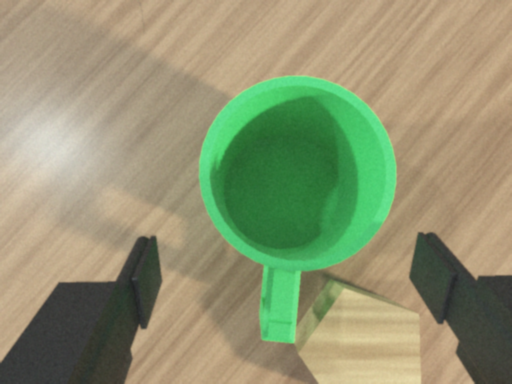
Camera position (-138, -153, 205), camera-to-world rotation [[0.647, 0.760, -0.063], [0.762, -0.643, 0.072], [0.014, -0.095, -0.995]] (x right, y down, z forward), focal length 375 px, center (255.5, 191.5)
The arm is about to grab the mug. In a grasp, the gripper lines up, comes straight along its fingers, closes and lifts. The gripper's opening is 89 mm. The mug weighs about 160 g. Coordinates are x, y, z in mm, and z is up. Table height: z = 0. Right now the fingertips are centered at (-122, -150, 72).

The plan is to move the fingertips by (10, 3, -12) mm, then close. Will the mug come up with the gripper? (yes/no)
yes

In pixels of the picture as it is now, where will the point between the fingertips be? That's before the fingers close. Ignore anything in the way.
(306, 269)

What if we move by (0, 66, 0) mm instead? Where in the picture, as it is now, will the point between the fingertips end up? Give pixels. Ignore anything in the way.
(424, 137)

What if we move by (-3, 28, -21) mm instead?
(327, 202)
